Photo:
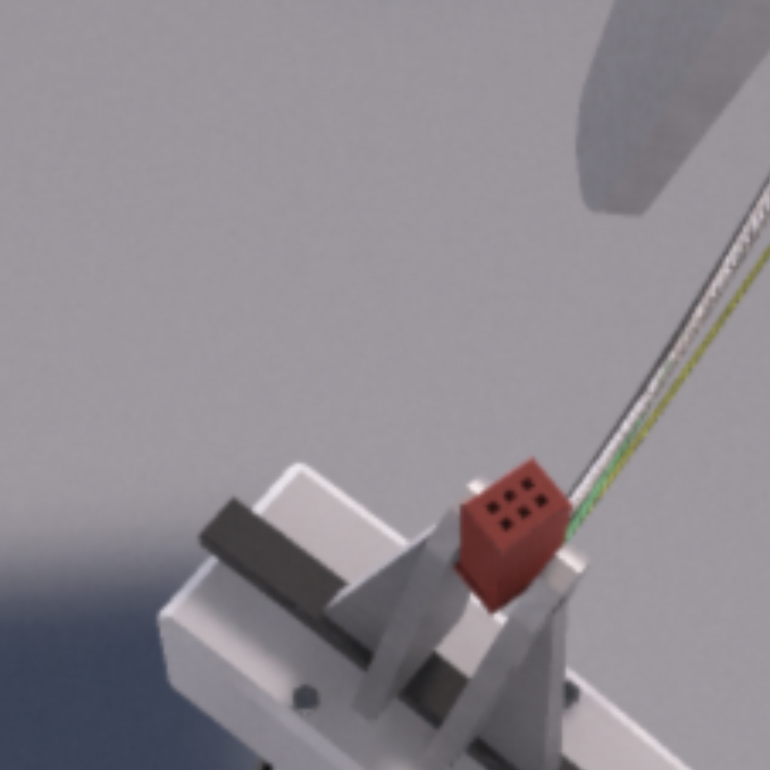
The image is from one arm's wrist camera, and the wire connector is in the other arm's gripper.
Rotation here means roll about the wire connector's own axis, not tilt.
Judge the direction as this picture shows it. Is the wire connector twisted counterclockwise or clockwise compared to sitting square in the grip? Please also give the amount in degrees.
15° clockwise
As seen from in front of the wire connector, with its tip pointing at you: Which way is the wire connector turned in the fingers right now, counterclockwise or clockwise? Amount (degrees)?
15° clockwise
